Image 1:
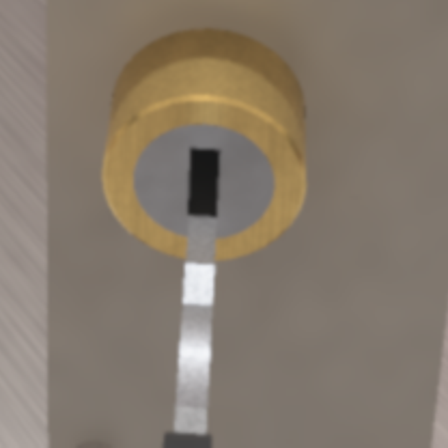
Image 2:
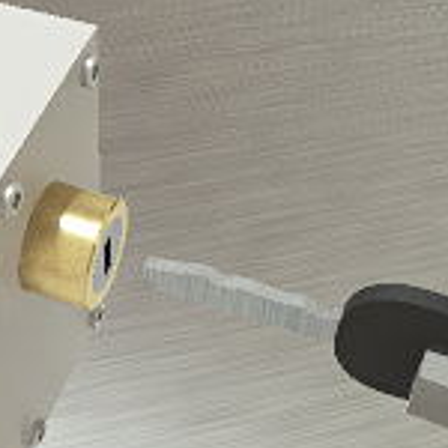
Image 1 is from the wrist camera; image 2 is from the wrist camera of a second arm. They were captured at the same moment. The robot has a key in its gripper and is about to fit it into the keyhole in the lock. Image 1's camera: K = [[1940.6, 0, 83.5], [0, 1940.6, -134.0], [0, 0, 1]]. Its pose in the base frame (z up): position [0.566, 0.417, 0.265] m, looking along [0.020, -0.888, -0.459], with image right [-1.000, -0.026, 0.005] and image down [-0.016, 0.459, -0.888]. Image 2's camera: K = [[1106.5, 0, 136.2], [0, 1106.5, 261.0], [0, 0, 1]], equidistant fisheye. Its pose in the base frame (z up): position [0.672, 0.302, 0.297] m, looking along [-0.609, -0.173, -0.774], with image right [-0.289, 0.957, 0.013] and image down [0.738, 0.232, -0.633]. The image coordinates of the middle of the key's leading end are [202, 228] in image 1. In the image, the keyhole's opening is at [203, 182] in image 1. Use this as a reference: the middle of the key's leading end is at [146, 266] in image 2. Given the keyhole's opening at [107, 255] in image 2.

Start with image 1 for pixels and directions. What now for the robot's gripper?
It's lined up and straight, so slide it straight in.
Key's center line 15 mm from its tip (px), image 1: [196, 336]
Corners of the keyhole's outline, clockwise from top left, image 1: [189, 147], [220, 149], [217, 217], [187, 215]
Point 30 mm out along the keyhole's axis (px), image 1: [190, 399]
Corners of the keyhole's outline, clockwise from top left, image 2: [110, 234], [111, 264], [104, 276], [104, 246]
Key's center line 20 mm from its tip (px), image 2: [259, 300]
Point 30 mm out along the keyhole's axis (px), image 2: [276, 306]
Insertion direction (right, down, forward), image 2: [-0.94, -0.28, 0.21]
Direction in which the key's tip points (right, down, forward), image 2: [-0.94, -0.28, 0.21]
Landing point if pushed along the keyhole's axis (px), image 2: [108, 255]
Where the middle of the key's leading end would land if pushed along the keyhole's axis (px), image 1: [205, 183]
